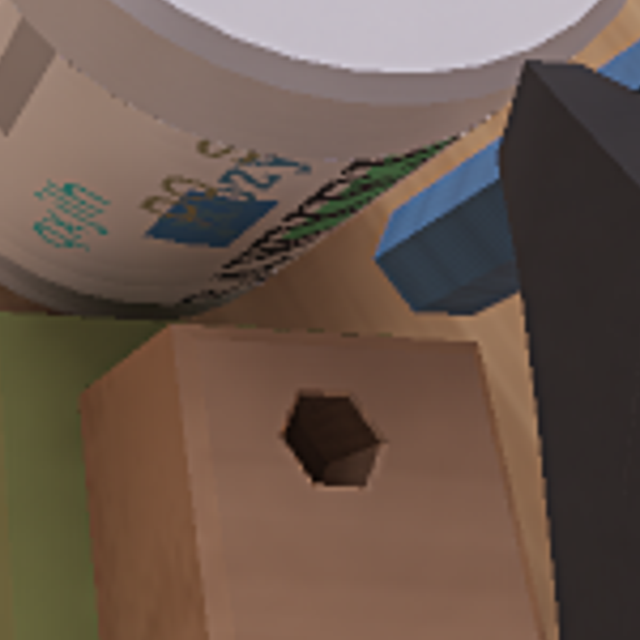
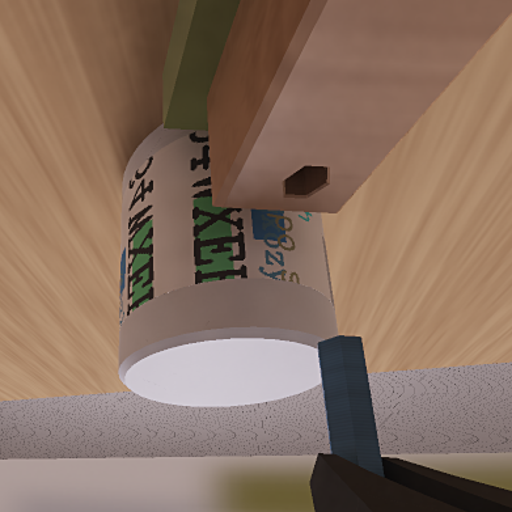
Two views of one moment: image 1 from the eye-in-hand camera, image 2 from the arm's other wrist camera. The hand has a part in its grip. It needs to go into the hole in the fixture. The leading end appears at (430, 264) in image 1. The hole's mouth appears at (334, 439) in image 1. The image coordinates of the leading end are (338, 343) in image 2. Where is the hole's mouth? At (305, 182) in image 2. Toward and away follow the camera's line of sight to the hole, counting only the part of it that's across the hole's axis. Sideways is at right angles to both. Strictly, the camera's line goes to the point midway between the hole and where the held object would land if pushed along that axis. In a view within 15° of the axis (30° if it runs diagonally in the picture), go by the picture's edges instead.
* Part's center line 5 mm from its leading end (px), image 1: (466, 242)
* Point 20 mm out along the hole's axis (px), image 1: (446, 392)
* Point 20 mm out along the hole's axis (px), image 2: (317, 268)
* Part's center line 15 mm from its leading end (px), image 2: (349, 418)
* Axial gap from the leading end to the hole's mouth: 0.0324 m
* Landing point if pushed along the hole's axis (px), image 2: (318, 204)
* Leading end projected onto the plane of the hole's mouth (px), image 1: (256, 367)
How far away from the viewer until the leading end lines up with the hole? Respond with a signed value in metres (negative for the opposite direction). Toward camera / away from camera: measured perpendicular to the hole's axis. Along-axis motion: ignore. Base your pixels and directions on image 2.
-0.0080
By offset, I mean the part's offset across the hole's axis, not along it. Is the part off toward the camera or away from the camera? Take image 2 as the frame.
away from the camera
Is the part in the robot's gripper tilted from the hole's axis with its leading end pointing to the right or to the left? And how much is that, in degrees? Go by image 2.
0°
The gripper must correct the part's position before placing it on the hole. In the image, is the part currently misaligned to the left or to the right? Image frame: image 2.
To the right
